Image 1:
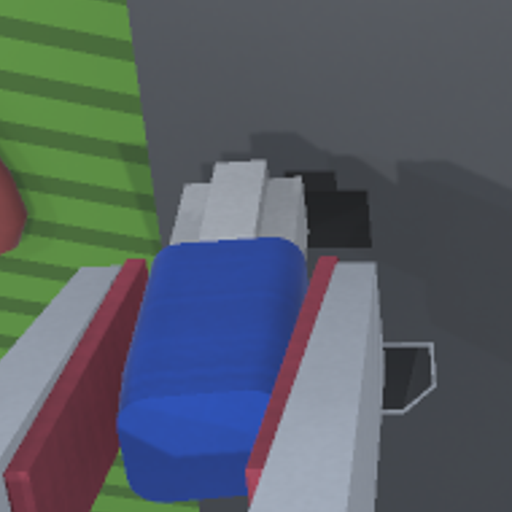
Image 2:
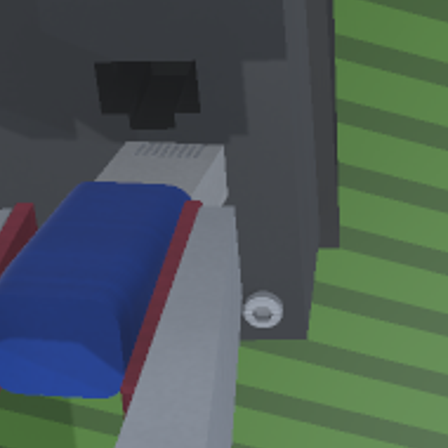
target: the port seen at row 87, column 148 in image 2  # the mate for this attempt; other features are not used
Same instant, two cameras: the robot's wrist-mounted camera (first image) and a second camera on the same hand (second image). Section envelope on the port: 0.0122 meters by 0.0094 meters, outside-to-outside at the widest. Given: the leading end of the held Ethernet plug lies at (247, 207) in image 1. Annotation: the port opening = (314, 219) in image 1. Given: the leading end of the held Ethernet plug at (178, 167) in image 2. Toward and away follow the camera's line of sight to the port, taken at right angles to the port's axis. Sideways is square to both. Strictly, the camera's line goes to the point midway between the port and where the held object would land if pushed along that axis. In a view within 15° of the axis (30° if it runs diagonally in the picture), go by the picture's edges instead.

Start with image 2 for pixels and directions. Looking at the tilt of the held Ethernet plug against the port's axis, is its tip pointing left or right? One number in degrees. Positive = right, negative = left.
+9
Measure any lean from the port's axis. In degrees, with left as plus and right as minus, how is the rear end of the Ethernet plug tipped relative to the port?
+9°
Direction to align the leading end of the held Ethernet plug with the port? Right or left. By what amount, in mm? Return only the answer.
7 mm left
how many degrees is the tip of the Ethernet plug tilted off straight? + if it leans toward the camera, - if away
-2°
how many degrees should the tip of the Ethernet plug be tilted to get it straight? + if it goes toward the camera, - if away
+2°
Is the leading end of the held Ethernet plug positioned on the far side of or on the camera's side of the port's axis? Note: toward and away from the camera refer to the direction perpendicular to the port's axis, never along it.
Far side
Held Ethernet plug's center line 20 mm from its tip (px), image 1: (228, 318)
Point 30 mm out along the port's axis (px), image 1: (251, 363)
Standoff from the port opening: 9 mm
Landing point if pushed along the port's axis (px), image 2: (190, 129)
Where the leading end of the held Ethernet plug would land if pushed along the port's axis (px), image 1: (267, 170)
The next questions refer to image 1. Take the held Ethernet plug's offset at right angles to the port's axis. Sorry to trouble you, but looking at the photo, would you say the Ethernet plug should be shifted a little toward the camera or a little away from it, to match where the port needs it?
away
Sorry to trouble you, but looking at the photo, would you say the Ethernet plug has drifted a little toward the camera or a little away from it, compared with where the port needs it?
toward
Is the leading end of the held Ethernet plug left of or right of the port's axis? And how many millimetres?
7 mm left
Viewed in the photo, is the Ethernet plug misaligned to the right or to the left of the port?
Left
